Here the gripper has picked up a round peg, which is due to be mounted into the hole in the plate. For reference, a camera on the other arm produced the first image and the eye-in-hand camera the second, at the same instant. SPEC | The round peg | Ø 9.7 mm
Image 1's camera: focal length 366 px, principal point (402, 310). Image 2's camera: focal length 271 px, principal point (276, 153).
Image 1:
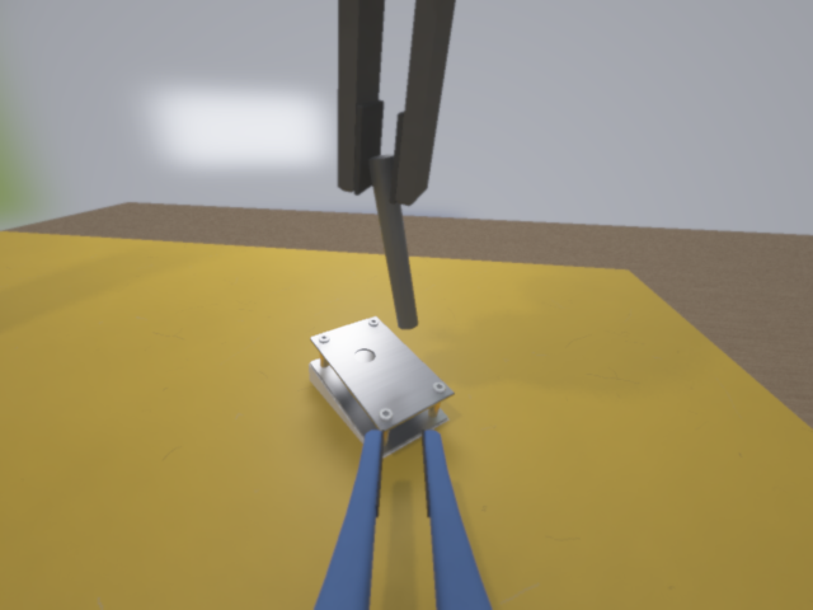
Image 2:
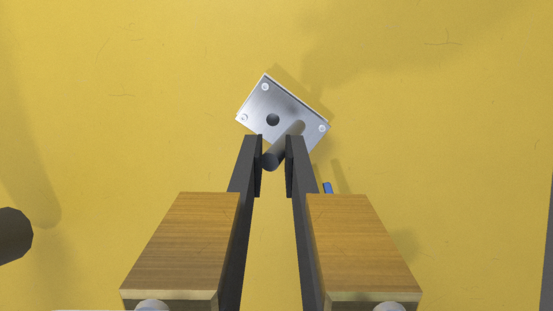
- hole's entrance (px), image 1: (365, 355)
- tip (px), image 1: (408, 324)
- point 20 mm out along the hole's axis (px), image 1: (367, 324)
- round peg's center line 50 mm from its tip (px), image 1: (390, 217)
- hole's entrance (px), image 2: (272, 119)
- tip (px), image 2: (299, 126)
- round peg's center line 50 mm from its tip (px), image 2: (281, 147)
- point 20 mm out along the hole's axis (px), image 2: (272, 126)
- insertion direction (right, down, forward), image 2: [0.00, -0.35, 0.94]
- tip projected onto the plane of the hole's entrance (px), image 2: (296, 118)
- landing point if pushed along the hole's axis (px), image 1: (401, 364)
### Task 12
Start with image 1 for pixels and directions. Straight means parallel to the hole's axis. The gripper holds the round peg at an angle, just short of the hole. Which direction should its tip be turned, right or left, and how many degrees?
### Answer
Left, 15 degrees
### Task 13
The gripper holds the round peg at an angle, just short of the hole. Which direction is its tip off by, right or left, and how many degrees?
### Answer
Right, 15 degrees
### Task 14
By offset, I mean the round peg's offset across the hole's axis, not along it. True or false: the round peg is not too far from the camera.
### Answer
True
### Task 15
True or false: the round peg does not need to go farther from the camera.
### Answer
False
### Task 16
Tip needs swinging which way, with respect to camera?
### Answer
Away from the camera.
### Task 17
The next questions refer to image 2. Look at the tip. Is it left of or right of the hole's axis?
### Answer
right
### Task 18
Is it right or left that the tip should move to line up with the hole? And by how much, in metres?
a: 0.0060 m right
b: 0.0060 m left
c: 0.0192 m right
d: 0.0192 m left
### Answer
d
